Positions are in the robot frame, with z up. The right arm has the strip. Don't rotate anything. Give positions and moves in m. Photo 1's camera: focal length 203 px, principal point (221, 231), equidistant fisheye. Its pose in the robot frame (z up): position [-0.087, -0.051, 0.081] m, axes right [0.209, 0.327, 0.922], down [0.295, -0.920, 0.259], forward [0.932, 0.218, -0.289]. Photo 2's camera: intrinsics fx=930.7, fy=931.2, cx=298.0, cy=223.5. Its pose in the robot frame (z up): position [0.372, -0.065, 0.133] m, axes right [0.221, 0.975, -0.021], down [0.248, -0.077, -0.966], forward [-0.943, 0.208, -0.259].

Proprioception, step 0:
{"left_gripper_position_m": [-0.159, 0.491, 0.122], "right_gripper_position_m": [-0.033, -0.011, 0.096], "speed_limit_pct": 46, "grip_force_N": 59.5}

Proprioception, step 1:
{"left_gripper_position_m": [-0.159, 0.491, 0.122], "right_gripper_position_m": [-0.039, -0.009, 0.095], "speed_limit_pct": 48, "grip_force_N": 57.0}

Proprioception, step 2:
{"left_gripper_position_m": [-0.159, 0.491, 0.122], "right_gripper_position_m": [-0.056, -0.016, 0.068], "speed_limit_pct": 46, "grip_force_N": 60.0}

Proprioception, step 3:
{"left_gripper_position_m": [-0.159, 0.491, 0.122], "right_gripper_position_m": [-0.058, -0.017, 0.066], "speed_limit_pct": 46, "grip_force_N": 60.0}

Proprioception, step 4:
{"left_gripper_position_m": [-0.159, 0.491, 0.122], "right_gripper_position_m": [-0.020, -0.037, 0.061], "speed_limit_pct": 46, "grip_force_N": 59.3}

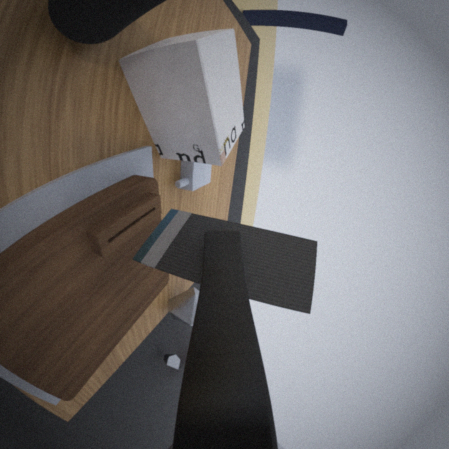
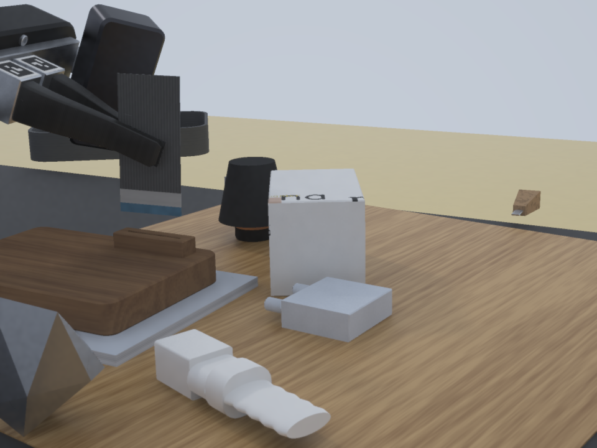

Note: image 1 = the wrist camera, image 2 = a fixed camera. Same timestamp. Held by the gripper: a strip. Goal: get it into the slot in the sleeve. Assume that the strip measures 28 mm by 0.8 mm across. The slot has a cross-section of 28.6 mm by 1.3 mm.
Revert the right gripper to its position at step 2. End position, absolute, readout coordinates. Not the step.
[-0.056, -0.016, 0.068]
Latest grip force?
59.3 N
